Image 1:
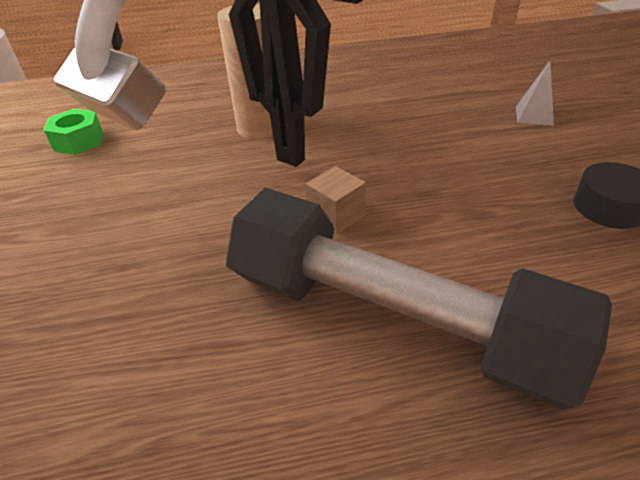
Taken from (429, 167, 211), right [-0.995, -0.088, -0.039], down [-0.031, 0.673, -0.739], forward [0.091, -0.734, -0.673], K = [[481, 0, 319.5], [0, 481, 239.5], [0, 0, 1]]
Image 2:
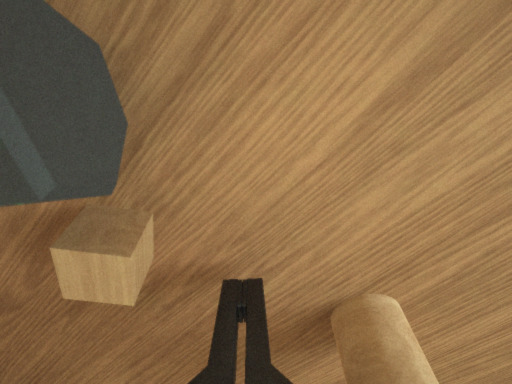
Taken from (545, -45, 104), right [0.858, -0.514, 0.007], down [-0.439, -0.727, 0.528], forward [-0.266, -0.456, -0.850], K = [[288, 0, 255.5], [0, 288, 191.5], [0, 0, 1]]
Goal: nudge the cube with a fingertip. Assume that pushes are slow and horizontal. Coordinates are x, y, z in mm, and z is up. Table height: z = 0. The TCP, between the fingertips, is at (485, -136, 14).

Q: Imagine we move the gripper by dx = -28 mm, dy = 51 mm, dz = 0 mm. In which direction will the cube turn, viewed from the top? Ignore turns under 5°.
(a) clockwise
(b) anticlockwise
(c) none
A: b

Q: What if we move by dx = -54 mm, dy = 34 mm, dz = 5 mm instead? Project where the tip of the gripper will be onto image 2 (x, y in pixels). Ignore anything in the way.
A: (101, 294)

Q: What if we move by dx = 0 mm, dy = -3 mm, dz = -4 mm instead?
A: (247, 285)
